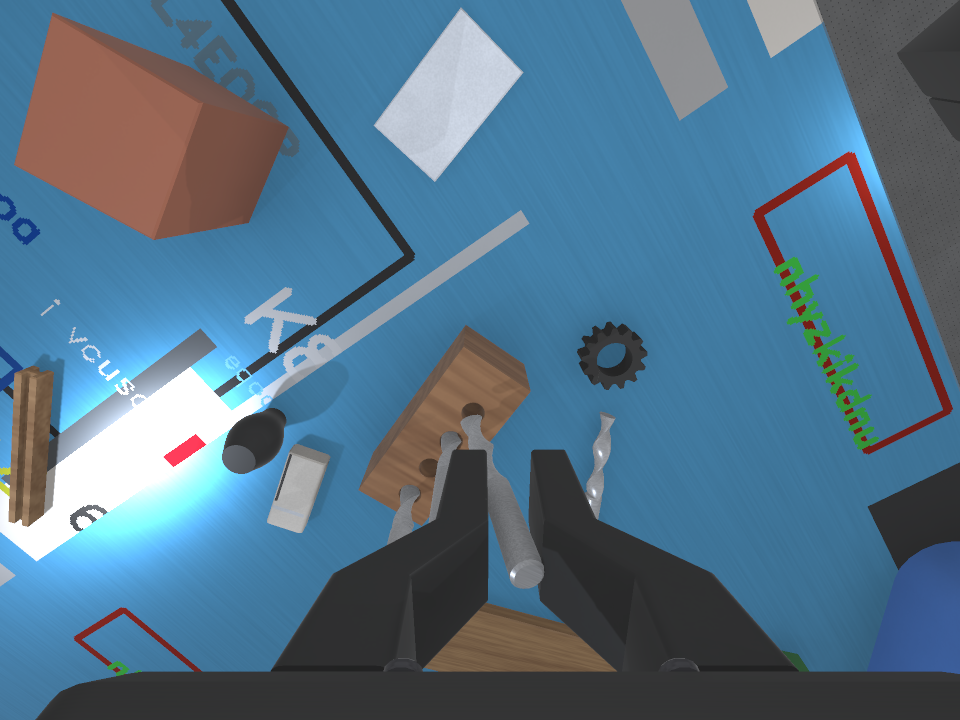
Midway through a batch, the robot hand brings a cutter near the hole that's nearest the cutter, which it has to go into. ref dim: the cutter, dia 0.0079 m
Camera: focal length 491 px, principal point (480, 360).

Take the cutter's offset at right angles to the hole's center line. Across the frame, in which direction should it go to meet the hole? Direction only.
right

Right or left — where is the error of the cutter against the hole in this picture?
Left

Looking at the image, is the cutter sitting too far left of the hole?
Yes

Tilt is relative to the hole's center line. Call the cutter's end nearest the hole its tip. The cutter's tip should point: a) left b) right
b

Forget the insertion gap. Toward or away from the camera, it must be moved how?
Away from the camera

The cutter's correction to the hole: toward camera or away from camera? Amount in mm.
Away from camera, 3 mm.
